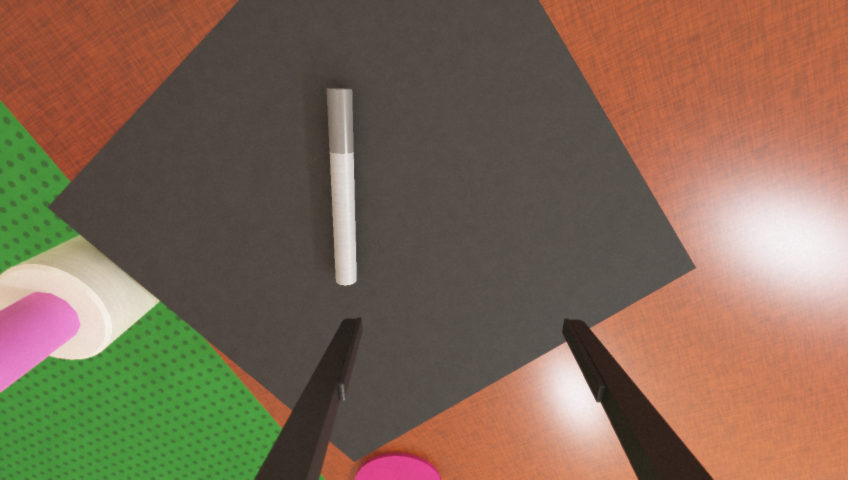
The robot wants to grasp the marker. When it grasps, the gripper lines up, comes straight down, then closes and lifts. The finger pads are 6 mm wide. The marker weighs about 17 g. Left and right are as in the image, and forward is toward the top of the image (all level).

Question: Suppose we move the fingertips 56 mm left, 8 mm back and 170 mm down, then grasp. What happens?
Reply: It's held firmly, and lifts cleanly.
